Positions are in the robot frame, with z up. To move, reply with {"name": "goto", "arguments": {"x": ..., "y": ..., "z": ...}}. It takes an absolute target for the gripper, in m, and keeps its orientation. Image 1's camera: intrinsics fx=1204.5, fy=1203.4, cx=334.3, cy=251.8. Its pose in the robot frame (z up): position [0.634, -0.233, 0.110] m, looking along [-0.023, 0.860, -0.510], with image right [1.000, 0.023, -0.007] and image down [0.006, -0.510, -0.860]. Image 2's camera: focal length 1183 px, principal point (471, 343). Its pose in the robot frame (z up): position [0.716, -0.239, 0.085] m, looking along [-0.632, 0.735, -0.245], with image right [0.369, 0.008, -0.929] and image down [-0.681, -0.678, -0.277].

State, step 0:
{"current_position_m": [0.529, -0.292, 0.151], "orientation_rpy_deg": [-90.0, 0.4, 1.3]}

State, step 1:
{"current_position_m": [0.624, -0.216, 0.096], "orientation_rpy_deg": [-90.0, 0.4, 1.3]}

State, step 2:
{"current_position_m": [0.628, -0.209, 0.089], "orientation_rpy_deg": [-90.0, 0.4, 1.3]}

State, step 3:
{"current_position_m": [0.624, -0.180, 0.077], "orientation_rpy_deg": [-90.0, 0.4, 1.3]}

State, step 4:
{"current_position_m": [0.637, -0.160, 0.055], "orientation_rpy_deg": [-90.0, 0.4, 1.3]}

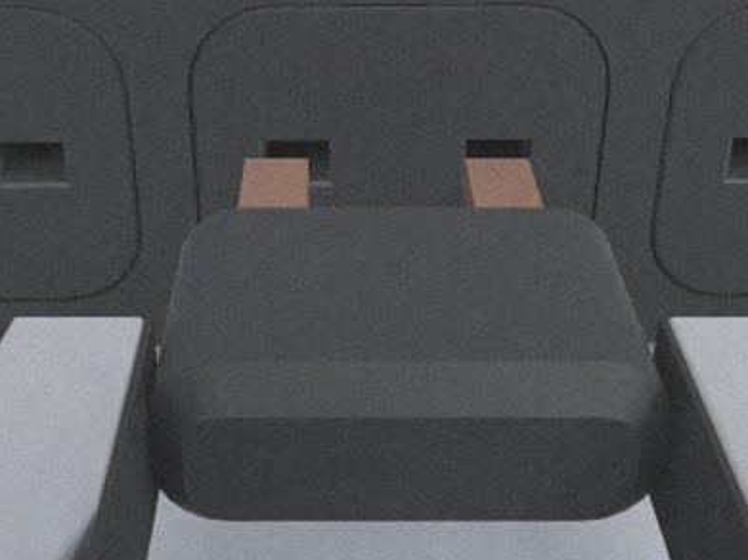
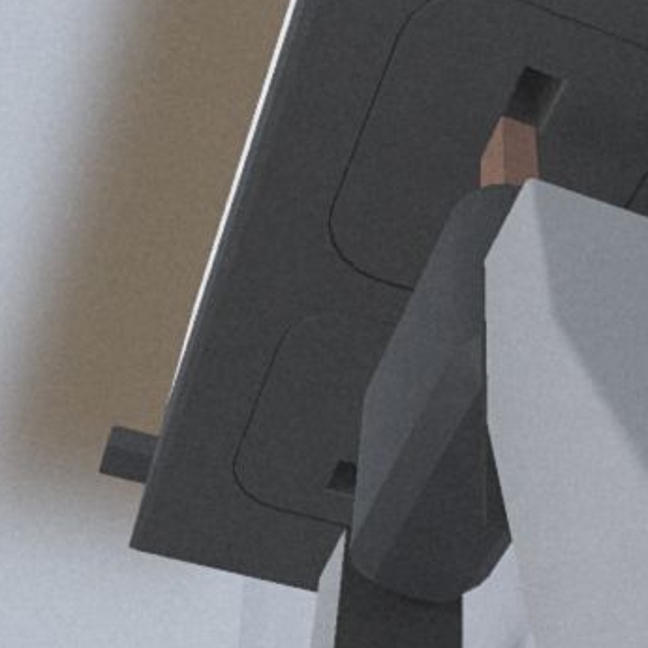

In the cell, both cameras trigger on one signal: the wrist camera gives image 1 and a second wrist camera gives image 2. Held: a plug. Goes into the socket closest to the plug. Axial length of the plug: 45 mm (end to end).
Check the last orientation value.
[-90.0, 0.4, 1.3]
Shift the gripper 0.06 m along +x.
{"name": "goto", "arguments": {"x": 0.697, "y": -0.160, "z": 0.055}}
